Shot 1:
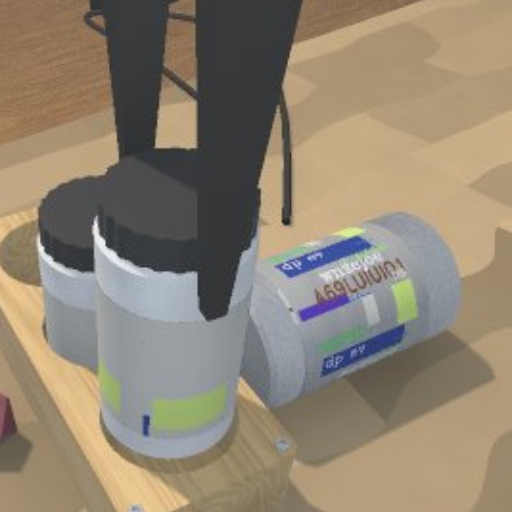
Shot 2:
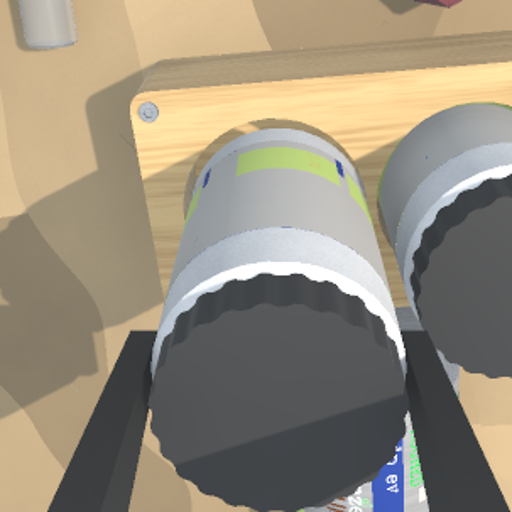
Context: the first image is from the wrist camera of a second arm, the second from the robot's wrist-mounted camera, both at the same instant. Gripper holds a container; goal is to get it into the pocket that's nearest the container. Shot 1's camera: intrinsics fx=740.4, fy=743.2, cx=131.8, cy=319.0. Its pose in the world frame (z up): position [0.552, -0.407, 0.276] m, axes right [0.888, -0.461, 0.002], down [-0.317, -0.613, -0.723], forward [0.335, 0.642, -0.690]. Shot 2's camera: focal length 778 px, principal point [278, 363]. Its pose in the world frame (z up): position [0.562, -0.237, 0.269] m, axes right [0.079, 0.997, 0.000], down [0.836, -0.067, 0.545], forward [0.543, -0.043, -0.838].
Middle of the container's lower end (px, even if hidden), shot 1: [166, 406]
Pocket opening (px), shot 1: [169, 414]
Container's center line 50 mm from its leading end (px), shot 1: [171, 315]
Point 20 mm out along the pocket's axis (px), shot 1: [171, 381]
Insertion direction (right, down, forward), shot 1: [0.00, 0.72, 0.69]
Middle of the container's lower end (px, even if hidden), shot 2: [278, 213]
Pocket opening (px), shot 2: [274, 210]
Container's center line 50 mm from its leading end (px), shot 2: [278, 290]
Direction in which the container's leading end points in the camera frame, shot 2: [0.00, -0.55, 0.84]
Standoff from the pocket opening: 0.38 cm
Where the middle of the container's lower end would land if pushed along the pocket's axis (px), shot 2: [278, 208]
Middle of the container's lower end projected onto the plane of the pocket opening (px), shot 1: [166, 412]
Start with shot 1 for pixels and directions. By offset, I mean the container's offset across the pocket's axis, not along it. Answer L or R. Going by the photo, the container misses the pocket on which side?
L
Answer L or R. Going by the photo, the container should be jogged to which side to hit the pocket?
R
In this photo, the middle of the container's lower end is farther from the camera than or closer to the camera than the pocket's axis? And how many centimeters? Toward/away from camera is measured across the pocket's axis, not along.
Farther, 0.07 cm
